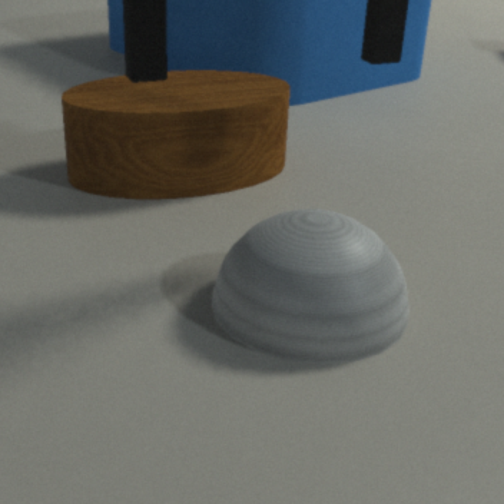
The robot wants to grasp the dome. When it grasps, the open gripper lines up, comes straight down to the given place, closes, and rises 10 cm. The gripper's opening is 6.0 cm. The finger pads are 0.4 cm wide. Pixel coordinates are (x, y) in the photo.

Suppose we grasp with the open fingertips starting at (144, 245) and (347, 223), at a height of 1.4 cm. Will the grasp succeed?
No.
